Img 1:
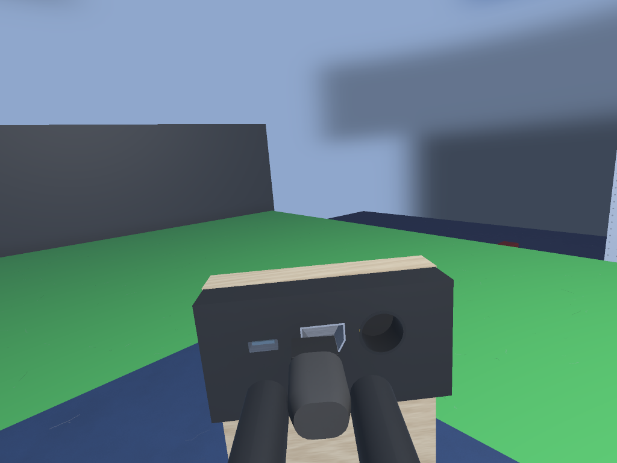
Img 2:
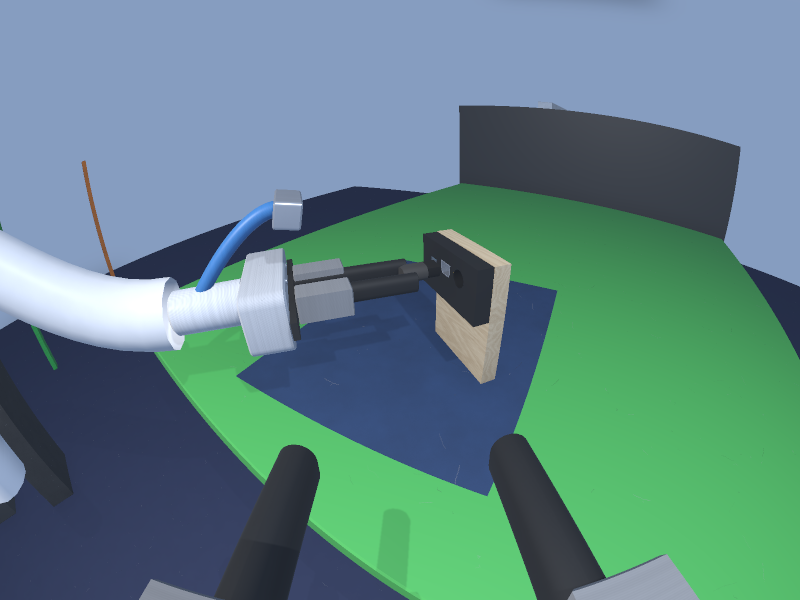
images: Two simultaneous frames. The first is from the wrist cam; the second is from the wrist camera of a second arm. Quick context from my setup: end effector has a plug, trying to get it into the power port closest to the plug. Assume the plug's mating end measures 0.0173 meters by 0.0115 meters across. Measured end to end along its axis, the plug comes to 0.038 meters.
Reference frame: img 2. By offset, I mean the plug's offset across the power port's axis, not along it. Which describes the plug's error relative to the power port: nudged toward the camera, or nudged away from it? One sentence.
It's nudged away from the camera.
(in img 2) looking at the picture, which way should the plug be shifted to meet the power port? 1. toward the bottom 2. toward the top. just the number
1
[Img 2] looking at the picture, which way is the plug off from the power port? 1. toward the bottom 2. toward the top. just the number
2
